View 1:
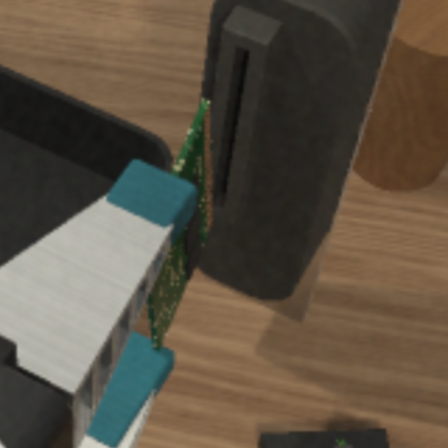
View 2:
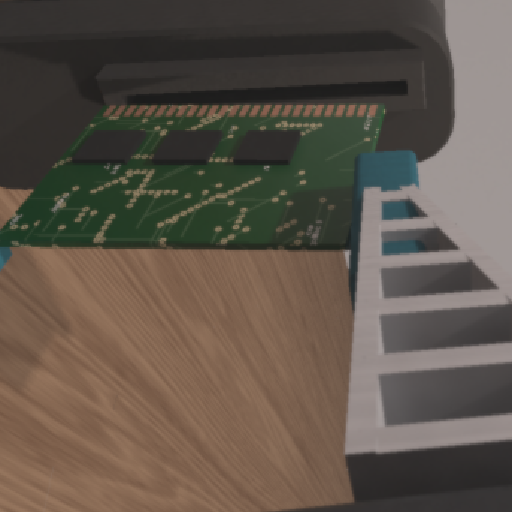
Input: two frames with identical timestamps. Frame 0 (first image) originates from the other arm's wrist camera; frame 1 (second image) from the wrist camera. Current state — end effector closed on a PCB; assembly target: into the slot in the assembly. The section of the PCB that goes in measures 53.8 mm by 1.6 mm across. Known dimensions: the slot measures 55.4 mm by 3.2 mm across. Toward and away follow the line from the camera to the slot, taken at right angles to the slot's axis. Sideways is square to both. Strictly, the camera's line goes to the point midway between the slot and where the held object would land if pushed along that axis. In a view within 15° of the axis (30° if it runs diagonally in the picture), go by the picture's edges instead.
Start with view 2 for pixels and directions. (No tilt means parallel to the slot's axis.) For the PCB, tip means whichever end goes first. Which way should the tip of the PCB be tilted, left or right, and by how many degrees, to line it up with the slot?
Left, 5 degrees
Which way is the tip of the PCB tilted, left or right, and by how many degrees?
Right, 5 degrees
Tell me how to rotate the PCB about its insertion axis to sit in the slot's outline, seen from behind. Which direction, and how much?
Clockwise, 2 degrees
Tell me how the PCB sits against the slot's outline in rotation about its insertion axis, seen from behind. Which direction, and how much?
Counterclockwise, 2 degrees
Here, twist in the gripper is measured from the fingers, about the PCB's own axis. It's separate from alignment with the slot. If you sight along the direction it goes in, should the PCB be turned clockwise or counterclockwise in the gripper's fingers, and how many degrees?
Clockwise, 3 degrees
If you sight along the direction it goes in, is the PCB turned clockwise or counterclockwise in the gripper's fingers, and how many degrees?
Counterclockwise, 3 degrees
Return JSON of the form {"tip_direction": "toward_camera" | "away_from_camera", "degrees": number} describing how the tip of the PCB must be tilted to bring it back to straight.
{"tip_direction": "away_from_camera", "degrees": 11}
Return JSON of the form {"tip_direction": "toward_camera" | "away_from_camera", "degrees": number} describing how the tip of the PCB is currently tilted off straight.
{"tip_direction": "toward_camera", "degrees": 11}
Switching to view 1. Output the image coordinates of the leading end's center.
(208, 166)
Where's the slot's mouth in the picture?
(228, 135)
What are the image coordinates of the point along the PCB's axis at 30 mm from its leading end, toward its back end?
(161, 278)
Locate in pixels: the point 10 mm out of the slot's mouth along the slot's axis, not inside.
(209, 165)
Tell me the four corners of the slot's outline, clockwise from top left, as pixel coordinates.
(235, 45), (250, 50), (223, 211), (211, 206)
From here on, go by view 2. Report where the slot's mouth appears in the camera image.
(267, 95)
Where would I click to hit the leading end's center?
(243, 107)
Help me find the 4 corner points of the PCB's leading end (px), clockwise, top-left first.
(108, 104), (380, 103), (381, 111), (111, 111)
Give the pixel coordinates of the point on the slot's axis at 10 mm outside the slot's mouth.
(261, 117)
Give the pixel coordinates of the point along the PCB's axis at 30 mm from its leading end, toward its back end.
(184, 214)
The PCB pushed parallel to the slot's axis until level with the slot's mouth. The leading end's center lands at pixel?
(249, 91)
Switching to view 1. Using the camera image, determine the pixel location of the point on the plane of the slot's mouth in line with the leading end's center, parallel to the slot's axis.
(223, 143)
